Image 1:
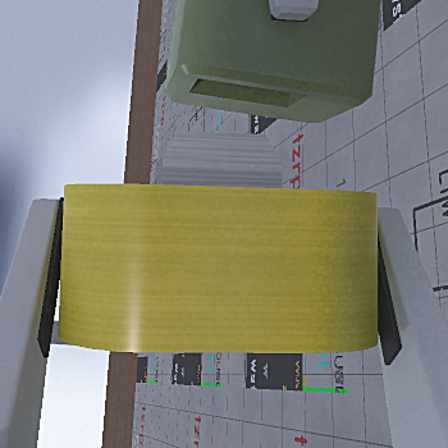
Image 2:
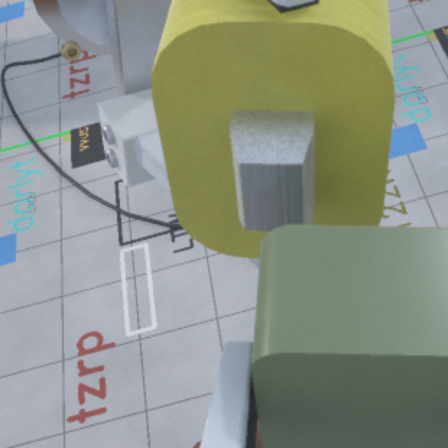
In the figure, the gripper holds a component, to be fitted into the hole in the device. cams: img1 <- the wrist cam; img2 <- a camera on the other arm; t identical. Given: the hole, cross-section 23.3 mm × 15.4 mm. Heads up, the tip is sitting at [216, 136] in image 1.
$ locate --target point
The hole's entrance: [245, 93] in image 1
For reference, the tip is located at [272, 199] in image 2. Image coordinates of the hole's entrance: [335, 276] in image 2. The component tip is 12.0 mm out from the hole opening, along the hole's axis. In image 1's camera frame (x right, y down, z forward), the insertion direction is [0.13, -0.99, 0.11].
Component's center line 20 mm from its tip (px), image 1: [214, 237]
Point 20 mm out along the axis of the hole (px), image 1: [234, 184]
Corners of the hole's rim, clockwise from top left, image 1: [198, 78], [307, 95], [287, 107], [188, 92]
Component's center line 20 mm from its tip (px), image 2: [278, 129]
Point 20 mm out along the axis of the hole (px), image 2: [335, 191]
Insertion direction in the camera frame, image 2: [-0.03, 0.83, -0.56]
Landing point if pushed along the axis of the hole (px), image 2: [268, 252]
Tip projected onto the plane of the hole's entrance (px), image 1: [224, 77]
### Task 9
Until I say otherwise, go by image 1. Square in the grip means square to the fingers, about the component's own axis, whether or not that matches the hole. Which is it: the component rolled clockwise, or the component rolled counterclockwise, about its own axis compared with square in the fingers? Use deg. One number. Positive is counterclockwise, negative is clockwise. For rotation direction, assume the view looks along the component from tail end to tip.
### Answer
-6.0
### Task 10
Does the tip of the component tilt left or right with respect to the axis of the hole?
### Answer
Left
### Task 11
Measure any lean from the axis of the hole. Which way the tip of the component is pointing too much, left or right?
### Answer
It points too much to the left.
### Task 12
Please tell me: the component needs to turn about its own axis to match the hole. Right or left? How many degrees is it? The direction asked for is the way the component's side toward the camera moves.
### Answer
0.3 deg left
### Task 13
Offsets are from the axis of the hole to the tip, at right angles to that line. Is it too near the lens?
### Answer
Yes
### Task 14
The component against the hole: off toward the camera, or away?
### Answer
toward the camera
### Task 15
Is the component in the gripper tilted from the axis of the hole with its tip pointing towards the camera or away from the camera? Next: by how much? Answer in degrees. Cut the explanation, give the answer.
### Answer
1.4 deg towards
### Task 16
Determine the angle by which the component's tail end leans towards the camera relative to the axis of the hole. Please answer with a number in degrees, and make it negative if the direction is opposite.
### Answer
-1.4
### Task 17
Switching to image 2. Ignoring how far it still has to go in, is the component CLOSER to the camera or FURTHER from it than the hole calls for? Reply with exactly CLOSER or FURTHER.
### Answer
CLOSER
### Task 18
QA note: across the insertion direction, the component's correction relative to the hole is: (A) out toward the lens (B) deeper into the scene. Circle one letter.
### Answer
B
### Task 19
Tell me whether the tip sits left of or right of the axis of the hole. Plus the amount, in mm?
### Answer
11.9 mm left
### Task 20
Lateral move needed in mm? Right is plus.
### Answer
11.9 mm
